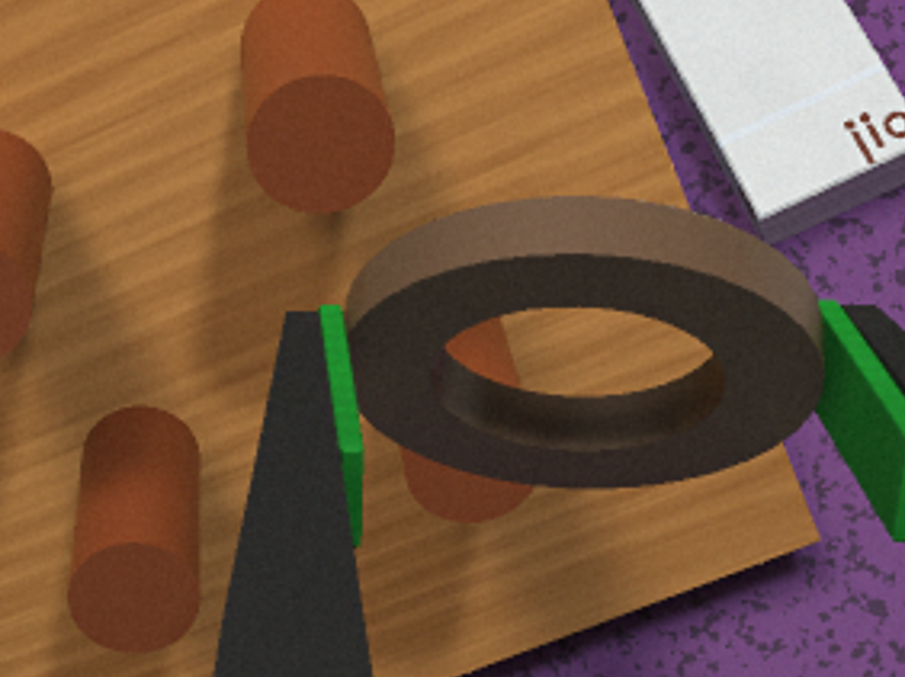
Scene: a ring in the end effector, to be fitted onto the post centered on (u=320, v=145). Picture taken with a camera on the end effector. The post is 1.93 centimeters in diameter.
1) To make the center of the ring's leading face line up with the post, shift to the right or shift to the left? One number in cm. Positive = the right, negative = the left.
-2.3
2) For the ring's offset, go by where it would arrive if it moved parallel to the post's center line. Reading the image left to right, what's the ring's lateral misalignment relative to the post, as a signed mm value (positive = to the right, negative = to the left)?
+23 mm
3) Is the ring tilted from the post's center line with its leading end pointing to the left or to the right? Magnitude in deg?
Right, 15 degrees
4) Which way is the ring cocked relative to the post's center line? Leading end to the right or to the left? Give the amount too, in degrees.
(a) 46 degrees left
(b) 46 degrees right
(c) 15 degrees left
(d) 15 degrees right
d
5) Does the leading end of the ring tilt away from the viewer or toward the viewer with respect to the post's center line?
Toward
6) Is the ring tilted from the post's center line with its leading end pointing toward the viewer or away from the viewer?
Toward
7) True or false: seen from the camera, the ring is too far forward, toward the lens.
False
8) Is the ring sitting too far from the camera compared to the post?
Yes
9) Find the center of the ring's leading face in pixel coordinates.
(577, 326)
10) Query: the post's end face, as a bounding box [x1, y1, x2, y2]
[246, 74, 395, 213]
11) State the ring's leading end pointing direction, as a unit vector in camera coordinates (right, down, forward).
[0.12, -0.85, 0.51]
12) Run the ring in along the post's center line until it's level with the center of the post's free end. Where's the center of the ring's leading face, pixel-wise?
(507, 146)
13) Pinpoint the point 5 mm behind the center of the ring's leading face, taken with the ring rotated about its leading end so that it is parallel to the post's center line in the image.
(585, 348)
